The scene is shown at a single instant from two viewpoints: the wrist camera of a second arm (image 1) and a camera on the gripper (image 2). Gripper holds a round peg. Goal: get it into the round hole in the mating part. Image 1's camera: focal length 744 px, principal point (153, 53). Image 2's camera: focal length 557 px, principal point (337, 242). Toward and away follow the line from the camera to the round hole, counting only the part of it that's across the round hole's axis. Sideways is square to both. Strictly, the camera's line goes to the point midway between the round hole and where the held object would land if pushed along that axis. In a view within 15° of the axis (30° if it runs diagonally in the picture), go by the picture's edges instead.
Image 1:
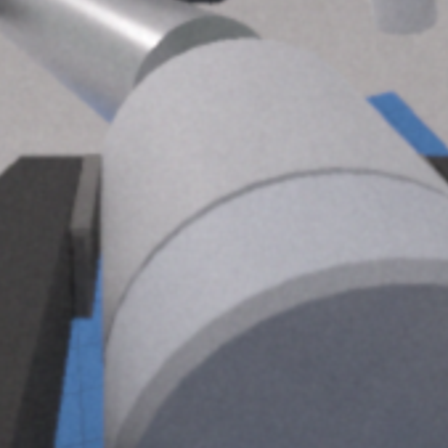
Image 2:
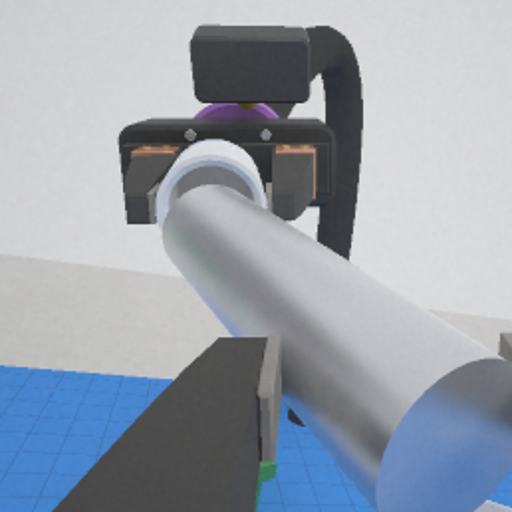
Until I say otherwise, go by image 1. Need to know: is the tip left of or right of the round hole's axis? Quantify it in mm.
0.4 mm left
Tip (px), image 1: (206, 96)
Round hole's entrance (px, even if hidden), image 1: (239, 171)
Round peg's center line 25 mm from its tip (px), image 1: (143, 61)
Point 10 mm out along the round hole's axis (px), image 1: (226, 139)
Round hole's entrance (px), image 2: (212, 209)
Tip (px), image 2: (210, 231)
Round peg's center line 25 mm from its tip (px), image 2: (245, 262)
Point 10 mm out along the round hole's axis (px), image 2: (211, 217)
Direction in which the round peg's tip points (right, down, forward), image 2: [-0.51, -0.30, 0.81]
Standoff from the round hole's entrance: 26.5 mm
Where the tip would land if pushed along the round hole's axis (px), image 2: (213, 209)
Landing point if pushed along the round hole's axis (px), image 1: (236, 172)

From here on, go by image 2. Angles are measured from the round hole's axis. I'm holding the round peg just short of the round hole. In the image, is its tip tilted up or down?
Up
